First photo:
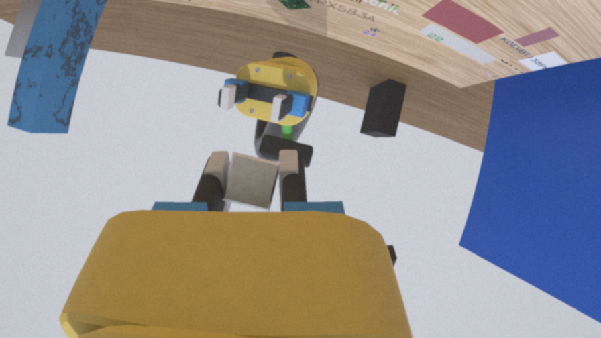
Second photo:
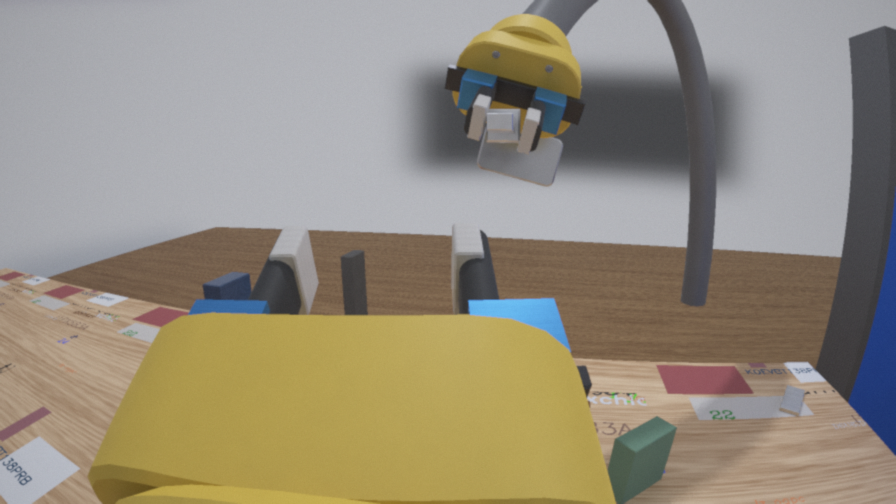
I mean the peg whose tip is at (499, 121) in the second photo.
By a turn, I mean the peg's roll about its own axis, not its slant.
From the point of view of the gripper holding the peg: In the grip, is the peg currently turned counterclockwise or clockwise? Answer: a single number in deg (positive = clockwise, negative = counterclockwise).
14.7
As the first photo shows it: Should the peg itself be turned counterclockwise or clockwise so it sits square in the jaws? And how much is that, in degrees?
Counterclockwise, 14.7°
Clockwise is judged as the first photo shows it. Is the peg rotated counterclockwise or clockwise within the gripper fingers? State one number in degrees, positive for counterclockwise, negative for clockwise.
-14.7
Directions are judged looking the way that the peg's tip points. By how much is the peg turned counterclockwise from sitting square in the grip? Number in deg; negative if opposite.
-14.7
